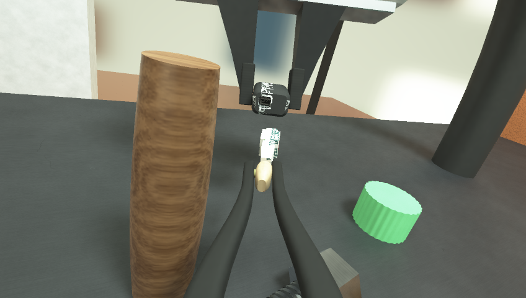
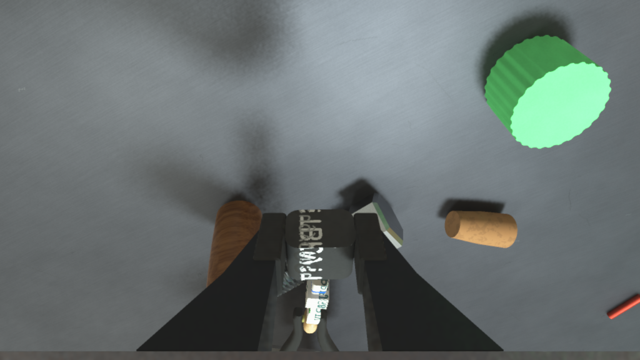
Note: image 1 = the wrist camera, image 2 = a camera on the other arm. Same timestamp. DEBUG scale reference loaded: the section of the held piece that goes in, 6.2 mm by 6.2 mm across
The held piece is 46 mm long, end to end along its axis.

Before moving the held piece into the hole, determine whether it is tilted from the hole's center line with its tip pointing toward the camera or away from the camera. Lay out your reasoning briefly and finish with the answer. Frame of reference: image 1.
Tip at (271, 133)
30 mm back along its center line: (265, 163)
If it were straight, that would be at (274, 159)
The difference has a component of 3.4 px away from the camera
At about 2.02 px/mm, that's 3.4 / 2.02 = 1.7 mm
Its back end leans asin(1.7 / 30) = 3° that way, so its tip points toward the camera
=> Toward
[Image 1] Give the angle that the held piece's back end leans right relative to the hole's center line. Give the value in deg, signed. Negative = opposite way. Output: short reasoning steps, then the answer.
Tip at (271, 133)
30 mm back along its center line: (265, 163)
If it were straight, that would be at (274, 159)
The difference has a component of 8.7 px left
At about 2.3 px/mm, that's 8.7 / 2.3 = 3.8 mm
Its back end leans asin(3.8 / 30) = 7° that way, so its tip points right
=> -7
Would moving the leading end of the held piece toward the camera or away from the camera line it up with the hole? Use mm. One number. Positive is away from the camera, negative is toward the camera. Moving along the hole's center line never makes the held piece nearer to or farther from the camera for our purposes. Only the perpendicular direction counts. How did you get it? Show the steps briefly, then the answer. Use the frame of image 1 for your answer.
Image 1: tip at (271, 133), hole at (264, 102)
Image 2: tip at (320, 279), hole at (309, 264)
Let g be the gap along the axis, d the offset away from image 1's camera, and s the offset to the right in image 1
s ≈ 2.4 mm
In image 1 it looks 16.4 mm out along the axis: 0.28 g + 0.96 d - 0.03 s = 16.4
In image 2 it looks 6.2 mm out along the axis: 0.58 g - 0.79 d + 0.18 s = 6.2
Solving: g = 23.8 mm, d = 10.2 mm
=> -10.2
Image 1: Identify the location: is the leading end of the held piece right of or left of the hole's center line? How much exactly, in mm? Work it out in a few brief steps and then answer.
Tip at (271, 133), hole at (264, 102)
Gap along the axis ≈ 23.7 mm
Pushed straight in, it lands at (270, 118)
Its miss has a component of 4.0 px right
Scale that way ≈ 1.64 px/mm
Offset = 4.0 / 1.64 = 2.4 mm
=> Right, 2.4 mm
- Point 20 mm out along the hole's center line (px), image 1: (265, 113)
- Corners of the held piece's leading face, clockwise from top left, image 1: (266, 127), (277, 128), (276, 139), (265, 137)
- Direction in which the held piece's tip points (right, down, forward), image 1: [0.11, -0.50, 0.86]
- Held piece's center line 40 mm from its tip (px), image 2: (310, 320)
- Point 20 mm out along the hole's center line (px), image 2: (309, 295)
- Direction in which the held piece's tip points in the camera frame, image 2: [0.12, -0.67, -0.73]
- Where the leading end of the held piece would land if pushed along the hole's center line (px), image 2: (321, 243)
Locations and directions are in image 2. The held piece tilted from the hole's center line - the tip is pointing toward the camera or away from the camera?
Toward
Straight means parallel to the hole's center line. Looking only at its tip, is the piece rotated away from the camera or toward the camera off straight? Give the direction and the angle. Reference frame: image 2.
Toward the camera, 5°
